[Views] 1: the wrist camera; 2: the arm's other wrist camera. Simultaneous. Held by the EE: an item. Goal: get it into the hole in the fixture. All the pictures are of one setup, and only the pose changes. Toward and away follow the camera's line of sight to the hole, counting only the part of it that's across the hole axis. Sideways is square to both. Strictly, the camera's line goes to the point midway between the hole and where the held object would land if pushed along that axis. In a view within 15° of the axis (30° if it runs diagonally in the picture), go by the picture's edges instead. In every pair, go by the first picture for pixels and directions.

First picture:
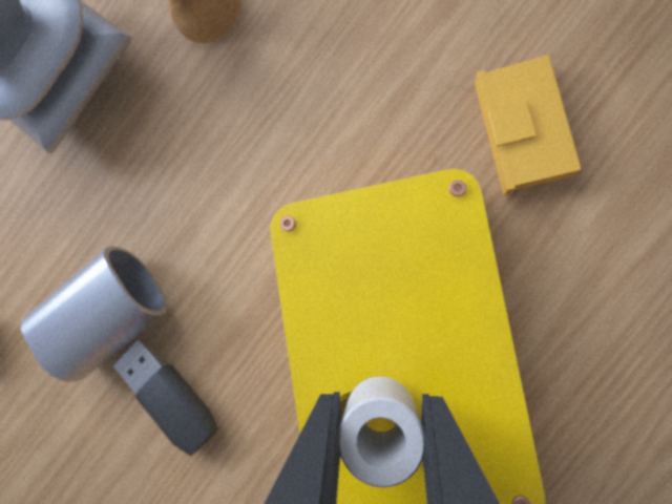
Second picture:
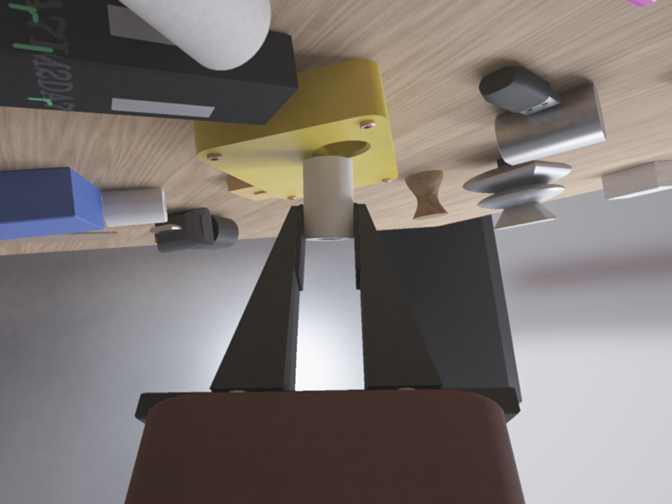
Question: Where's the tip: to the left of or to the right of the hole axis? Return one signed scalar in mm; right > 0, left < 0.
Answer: 2.0
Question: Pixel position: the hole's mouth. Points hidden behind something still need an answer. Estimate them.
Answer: (361, 429)
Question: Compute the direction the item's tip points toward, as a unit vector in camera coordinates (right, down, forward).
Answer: [0.09, 0.11, 0.99]

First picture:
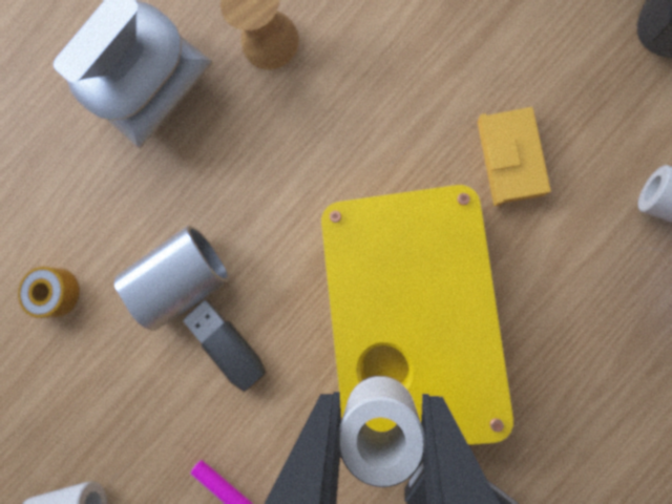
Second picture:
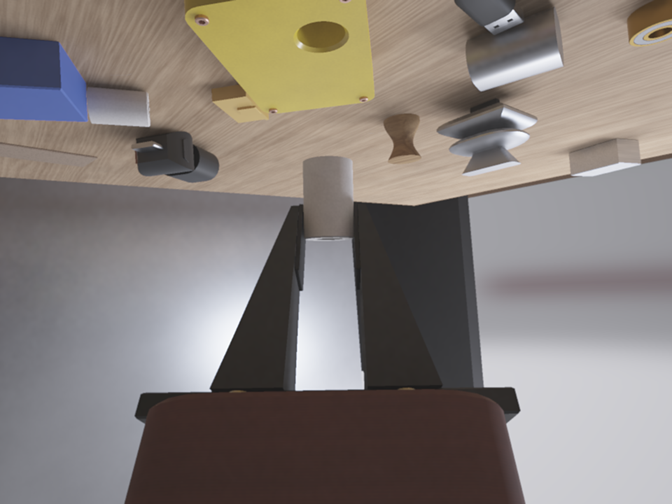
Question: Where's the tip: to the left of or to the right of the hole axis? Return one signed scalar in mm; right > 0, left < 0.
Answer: 0.9
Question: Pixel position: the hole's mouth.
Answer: (384, 370)
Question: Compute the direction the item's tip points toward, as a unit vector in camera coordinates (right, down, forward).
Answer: [0.09, 0.11, 0.99]

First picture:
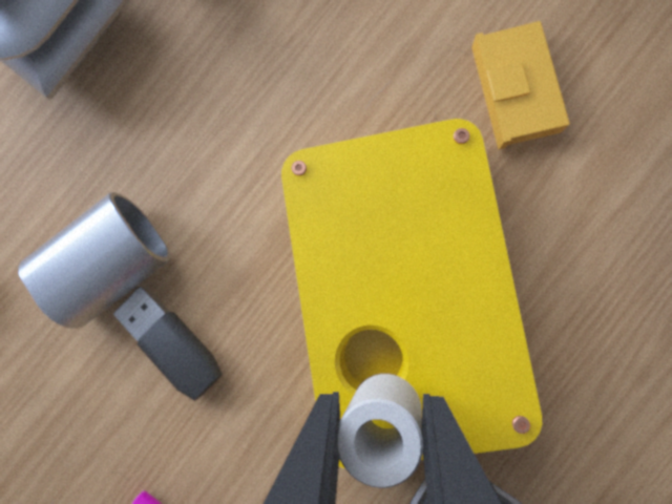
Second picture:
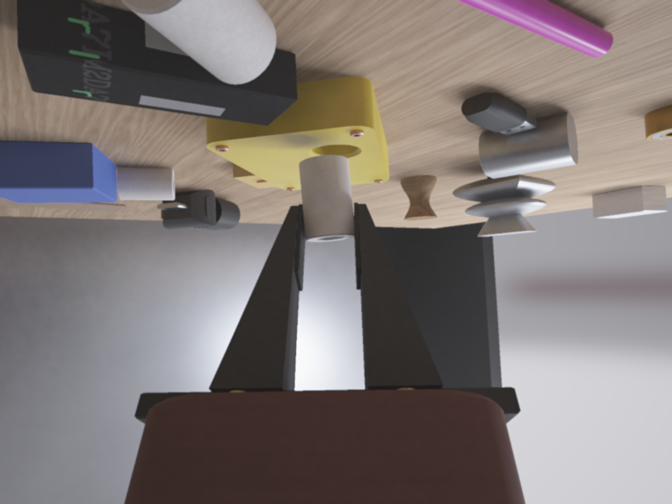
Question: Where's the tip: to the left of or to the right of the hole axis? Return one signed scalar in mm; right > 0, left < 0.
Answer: 4.0
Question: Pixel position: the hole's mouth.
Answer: (371, 362)
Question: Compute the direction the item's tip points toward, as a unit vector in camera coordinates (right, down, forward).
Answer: [0.17, 0.07, 0.98]

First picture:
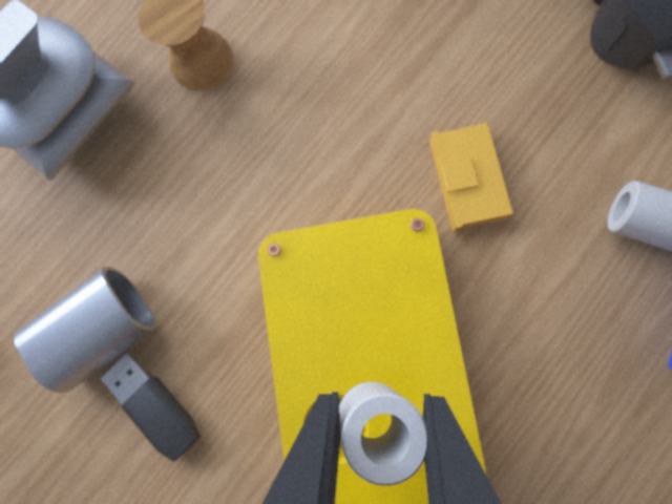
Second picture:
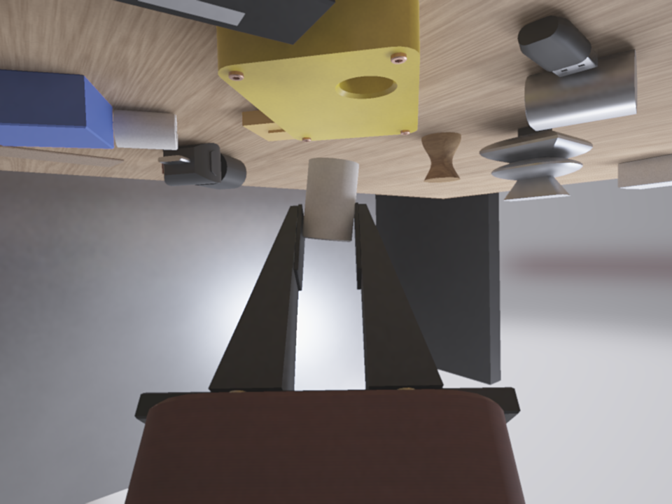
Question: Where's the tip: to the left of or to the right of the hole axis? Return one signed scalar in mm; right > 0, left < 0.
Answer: 11.0
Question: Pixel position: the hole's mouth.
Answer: (335, 428)
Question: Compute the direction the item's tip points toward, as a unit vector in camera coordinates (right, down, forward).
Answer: [-0.02, 0.19, 0.98]

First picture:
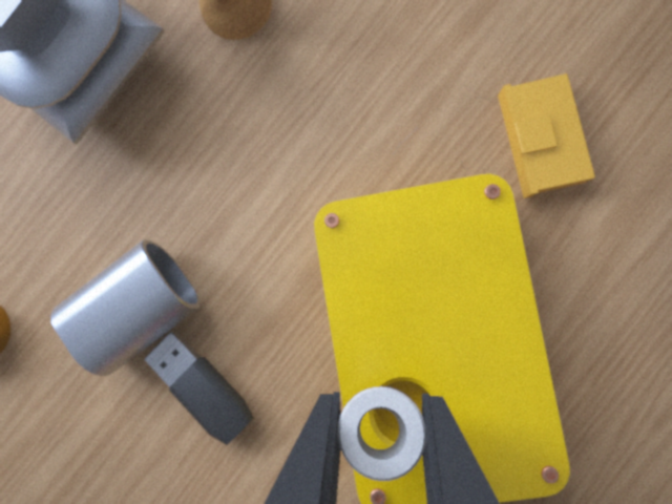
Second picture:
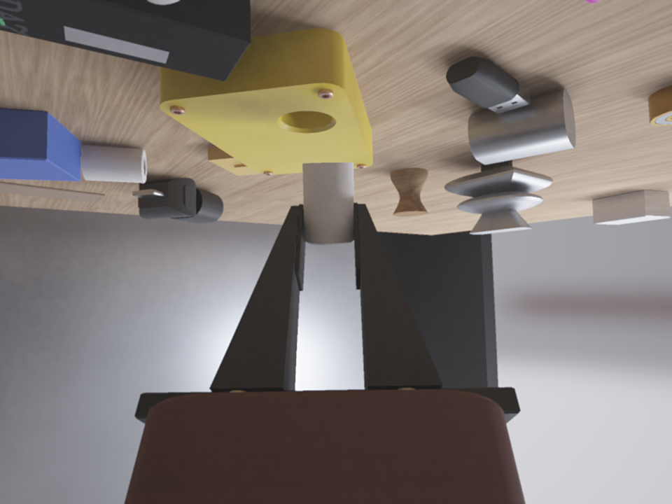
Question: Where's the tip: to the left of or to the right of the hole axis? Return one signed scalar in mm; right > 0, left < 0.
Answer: -6.7
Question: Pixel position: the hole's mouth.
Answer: (404, 413)
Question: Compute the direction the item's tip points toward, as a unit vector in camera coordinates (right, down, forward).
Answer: [0.08, 0.32, 0.94]
